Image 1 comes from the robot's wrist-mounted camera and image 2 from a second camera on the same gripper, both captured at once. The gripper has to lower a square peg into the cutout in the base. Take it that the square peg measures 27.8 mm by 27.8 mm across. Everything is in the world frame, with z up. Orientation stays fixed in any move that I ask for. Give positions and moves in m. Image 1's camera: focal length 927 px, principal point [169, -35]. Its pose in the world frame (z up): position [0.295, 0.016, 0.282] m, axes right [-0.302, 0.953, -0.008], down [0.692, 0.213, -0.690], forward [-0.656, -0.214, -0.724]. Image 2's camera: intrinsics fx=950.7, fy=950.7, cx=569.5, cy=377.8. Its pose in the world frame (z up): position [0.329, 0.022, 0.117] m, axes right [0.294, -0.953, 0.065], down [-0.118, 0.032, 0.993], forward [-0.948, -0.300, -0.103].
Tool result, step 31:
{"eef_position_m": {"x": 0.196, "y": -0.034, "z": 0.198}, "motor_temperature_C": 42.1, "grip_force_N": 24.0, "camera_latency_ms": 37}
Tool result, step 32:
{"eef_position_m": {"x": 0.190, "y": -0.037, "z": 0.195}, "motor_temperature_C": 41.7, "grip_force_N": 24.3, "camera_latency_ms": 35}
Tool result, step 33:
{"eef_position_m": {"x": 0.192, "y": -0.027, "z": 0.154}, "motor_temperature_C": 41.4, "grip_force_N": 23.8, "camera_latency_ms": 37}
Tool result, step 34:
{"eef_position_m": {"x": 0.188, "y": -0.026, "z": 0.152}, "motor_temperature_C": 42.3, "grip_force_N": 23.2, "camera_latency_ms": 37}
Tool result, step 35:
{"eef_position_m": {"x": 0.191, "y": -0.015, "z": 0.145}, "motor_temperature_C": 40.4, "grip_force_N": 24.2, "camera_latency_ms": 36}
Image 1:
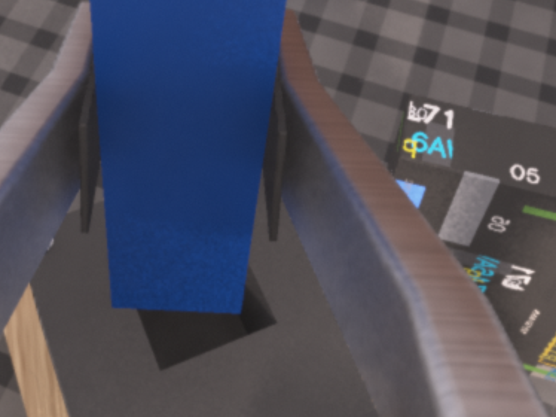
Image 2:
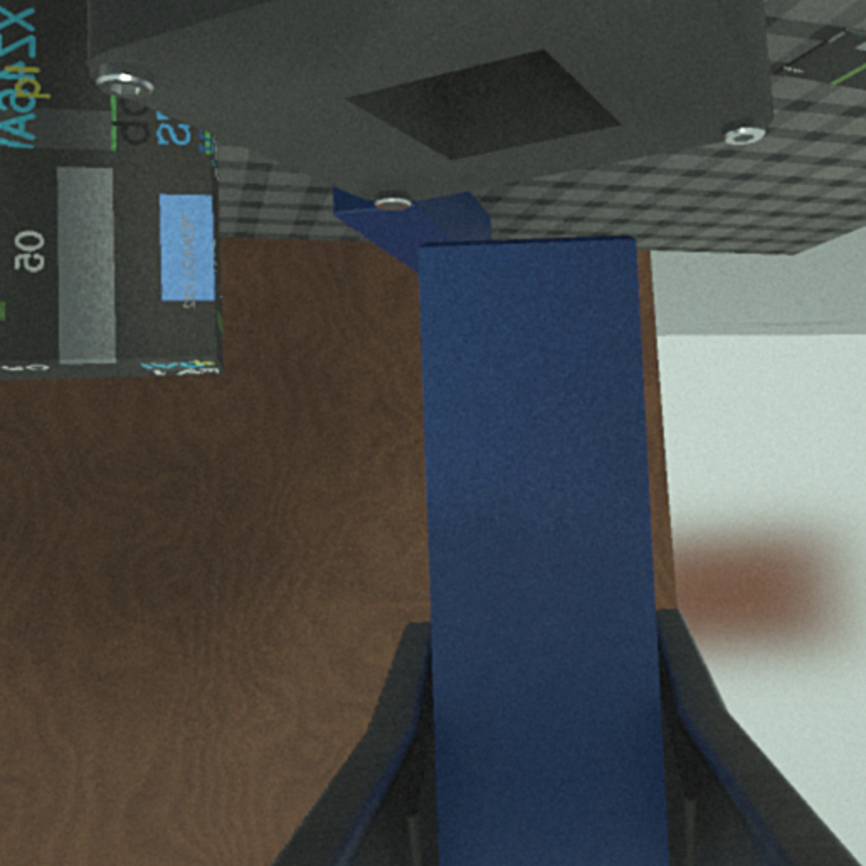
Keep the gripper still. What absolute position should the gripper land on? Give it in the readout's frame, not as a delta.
{"x": 0.191, "y": -0.015, "z": 0.145}

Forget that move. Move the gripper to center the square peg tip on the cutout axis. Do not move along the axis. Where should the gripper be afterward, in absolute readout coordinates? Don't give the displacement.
{"x": 0.188, "y": -0.012, "z": 0.145}

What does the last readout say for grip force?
24.2 N

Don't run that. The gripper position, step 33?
{"x": 0.192, "y": -0.027, "z": 0.154}

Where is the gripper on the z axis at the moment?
0.145
